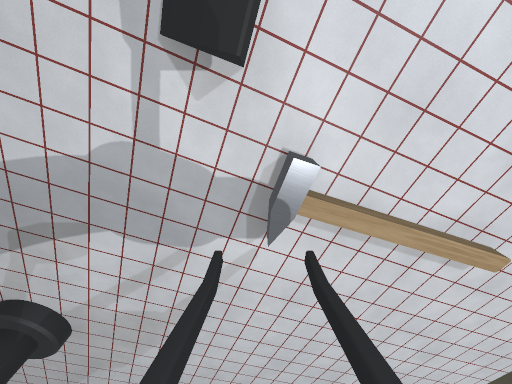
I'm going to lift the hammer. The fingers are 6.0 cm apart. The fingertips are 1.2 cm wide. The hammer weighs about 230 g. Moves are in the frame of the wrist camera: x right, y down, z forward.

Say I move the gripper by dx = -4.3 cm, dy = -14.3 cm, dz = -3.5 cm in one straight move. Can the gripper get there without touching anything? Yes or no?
No

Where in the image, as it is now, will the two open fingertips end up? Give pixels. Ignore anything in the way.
(131, 15) and (241, 16)
